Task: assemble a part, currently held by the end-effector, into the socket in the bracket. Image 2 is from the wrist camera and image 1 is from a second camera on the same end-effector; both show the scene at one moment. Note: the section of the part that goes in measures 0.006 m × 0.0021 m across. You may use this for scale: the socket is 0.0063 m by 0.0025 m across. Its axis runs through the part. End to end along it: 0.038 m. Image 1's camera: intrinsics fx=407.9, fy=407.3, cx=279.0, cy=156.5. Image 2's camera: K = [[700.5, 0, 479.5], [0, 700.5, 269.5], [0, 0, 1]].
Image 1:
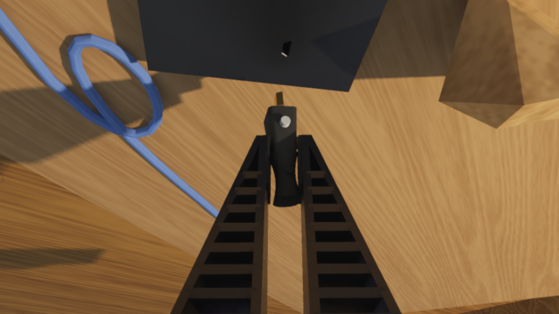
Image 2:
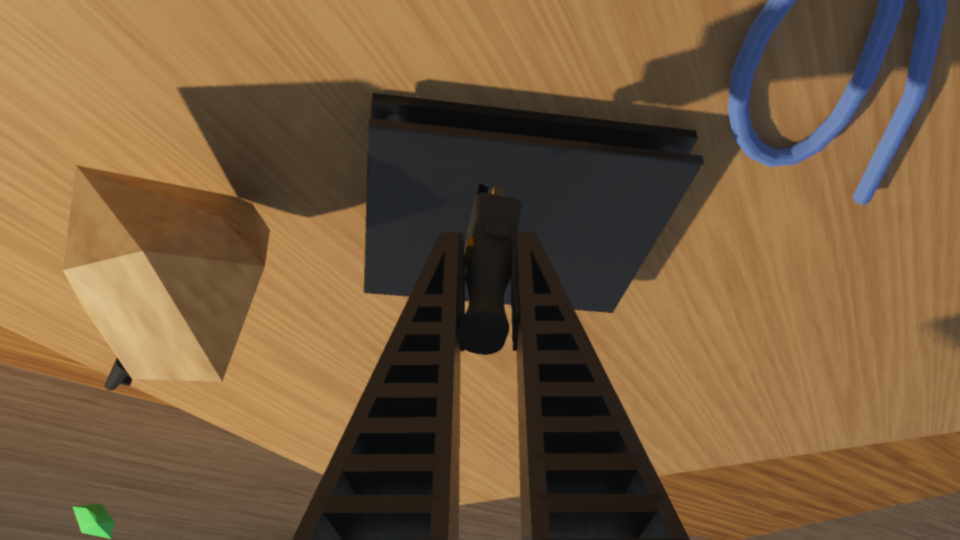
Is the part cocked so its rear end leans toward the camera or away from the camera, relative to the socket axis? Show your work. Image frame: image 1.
If it were straight, the part would be seen about 47° from end-on
It's seen about 58° from end-on
Its rear end leans 58 - 47 = 11° away from the camera, so its leading end points toward the camera
Answer: away
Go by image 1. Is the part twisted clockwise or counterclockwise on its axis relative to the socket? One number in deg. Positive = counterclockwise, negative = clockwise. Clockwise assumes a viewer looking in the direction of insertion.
-2
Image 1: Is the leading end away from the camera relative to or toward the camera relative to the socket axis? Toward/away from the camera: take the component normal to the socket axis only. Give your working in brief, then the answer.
Image 1: leading end at (277, 95), socket at (286, 48)
Image 2: leading end at (496, 195), socket at (482, 194)
Let g be the gap along the axis, d the offset away from image 1's camera, and s the offset to the right in image 1
s ≈ -2.9 mm
In image 1 it looks 15.5 mm out along the axis: 0.65 g + 0.76 d + 0.01 s = 15.5
In image 2 it looks 0.2 mm out along the axis: 0.76 g - 0.65 d = 0.2
Solving: g = 10.2 mm, d = 11.7 mm
Answer: away
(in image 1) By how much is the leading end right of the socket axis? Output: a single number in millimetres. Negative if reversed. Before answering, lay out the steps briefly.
Leading end at (277, 95), socket at (286, 48)
Gap along the axis ≈ 10.3 mm
Pushed straight in, it lands at (277, 74)
Its miss has a component of 8.4 px left
Scale that way ≈ 2.9 px/mm
Offset = 8.4 / 2.9 = 2.9 mm
Answer: -2.9
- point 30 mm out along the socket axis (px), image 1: (287, 118)
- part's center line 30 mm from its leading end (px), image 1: (285, 177)
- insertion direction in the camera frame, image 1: [0.00, -0.83, 0.56]
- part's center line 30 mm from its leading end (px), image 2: (486, 300)
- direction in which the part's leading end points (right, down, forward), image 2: [0.08, -0.71, 0.70]
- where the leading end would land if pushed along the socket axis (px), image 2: (495, 159)
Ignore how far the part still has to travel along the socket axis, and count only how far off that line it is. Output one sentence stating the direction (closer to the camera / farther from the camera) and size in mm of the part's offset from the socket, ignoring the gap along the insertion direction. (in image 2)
The part is 11.7 mm closer to the camera.
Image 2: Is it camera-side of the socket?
Yes.
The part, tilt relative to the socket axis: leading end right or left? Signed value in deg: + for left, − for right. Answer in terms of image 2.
-4
